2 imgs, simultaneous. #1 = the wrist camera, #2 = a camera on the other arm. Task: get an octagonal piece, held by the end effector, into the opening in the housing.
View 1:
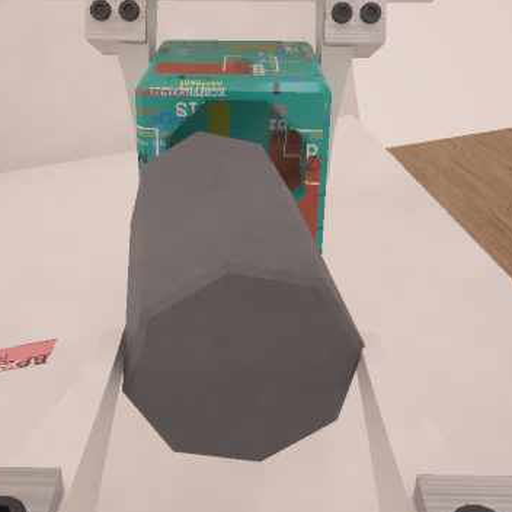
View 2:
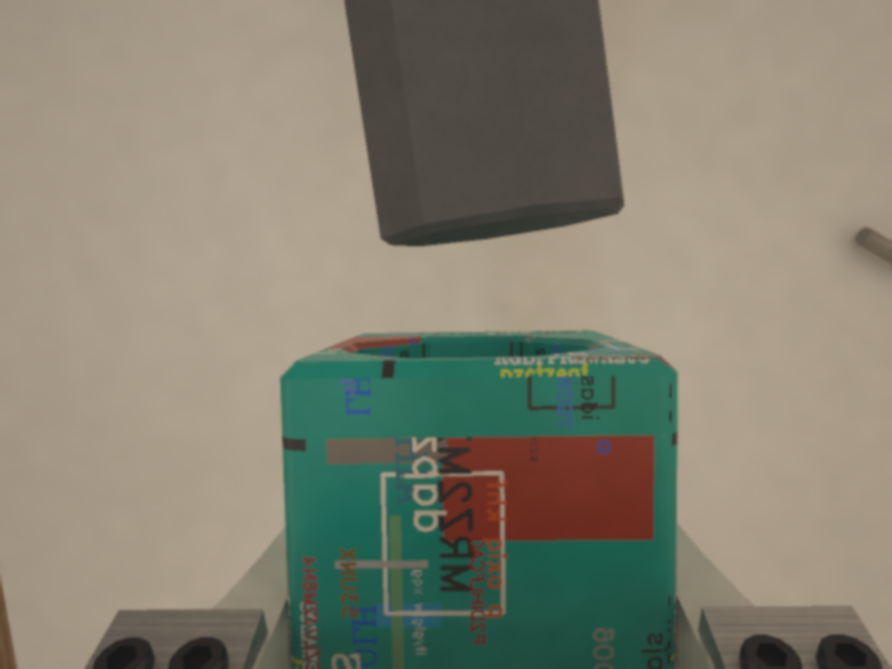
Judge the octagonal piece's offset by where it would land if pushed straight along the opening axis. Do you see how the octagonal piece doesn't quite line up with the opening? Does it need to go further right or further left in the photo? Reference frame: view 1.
It needs to go further right.

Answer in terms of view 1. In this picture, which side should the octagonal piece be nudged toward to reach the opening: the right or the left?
It should be nudged toward the right.

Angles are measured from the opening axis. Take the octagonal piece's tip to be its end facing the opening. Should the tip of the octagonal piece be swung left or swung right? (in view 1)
It should be swung right.

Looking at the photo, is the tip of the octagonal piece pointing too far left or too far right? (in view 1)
It's pointing too far left.

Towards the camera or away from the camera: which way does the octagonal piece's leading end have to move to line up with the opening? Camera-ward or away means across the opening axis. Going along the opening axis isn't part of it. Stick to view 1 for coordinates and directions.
towards

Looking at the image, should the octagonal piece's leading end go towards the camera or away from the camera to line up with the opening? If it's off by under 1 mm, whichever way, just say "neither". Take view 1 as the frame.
towards

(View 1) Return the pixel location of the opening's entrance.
(235, 169)

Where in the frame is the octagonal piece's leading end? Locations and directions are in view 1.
(211, 206)

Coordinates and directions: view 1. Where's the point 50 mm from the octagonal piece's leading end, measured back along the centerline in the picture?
(234, 320)

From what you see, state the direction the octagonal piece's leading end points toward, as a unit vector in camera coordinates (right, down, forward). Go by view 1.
[-0.11, -0.38, 0.92]

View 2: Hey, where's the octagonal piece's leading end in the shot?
(506, 229)

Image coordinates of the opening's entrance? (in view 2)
(471, 345)

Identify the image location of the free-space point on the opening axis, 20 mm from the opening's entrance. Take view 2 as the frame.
(469, 213)

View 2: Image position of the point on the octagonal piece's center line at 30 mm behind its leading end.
(478, 31)

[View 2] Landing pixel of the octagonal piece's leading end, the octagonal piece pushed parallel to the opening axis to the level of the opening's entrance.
(507, 343)

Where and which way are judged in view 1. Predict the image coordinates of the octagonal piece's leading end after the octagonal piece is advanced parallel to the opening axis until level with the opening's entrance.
(214, 178)

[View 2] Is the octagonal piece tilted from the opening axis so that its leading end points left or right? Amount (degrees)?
right, 7 degrees

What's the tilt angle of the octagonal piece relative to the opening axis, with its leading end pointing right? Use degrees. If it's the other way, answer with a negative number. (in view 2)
+7
